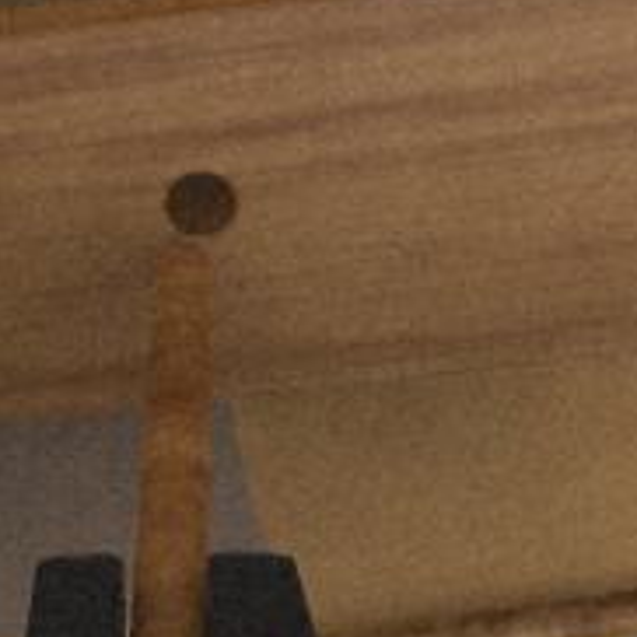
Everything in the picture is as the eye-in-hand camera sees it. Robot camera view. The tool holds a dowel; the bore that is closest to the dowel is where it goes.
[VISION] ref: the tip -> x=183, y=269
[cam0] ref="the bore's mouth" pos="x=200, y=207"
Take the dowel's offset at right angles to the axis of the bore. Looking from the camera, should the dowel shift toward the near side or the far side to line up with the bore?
Near side

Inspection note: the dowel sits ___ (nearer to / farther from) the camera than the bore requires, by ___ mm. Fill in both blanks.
Farther from, 4 mm

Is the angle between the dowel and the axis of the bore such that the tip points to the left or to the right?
right

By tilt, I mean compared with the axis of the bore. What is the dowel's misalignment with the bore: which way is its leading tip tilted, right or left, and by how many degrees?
Right, 3 degrees

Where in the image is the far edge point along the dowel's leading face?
x=186, y=294

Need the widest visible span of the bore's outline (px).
71

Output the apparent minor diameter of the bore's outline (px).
64

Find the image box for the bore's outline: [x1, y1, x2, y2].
[165, 174, 236, 238]

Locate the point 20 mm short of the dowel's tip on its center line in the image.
x=178, y=408

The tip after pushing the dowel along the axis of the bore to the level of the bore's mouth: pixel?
x=182, y=258

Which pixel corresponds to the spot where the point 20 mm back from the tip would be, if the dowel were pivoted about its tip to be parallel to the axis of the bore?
x=196, y=408
